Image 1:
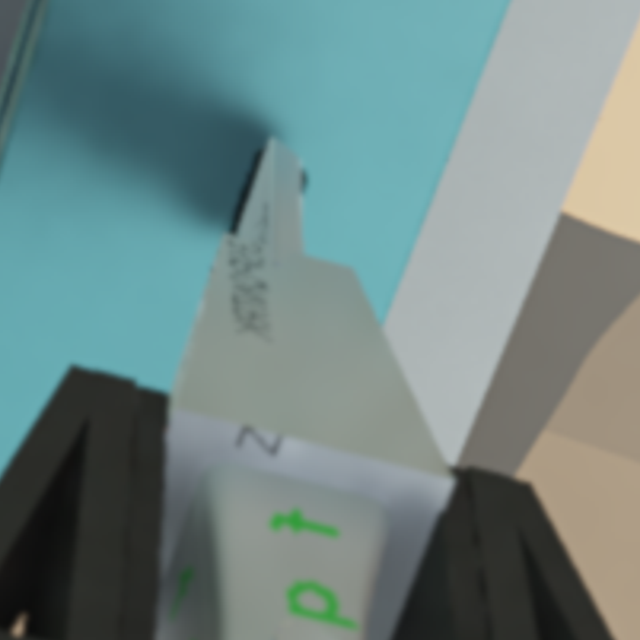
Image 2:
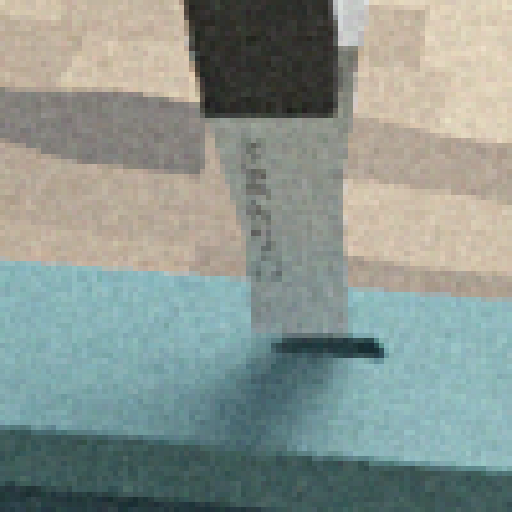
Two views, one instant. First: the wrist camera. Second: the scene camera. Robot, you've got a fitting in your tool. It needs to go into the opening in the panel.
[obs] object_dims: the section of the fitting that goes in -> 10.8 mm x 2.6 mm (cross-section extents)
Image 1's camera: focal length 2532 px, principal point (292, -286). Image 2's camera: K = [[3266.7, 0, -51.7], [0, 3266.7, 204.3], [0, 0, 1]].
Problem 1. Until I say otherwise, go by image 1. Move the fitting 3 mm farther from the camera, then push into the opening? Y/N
No. Swing the fitting's back end 5° farther from the camera, pivoting on its tip. Then make that move, and guide it straight in.
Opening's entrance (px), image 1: (261, 222)
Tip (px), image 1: (265, 203)
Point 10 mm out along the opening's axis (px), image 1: (262, 306)
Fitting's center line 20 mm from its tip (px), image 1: (266, 360)
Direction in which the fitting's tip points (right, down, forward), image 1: [-0.01, -0.31, 0.95]
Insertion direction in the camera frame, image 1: [-0.01, -0.39, 0.92]
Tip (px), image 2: (301, 327)
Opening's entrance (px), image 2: (331, 344)
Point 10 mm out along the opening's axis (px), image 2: (334, 269)
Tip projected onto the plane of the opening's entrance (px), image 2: (301, 345)
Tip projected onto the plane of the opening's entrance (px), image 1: (265, 184)
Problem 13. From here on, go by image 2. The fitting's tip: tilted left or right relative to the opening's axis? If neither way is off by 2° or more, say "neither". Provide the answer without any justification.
Right
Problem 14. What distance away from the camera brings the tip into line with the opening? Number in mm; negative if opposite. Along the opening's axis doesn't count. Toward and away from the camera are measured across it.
0
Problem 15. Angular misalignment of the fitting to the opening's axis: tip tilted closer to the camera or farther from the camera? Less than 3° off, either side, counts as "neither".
neither
